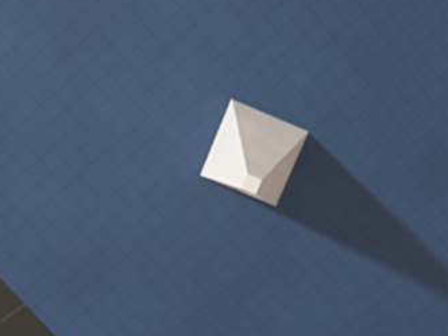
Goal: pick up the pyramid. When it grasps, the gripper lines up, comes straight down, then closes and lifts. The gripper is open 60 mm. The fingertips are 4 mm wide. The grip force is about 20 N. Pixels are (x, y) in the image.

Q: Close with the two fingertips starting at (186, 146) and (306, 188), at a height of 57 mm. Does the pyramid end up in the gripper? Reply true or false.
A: true
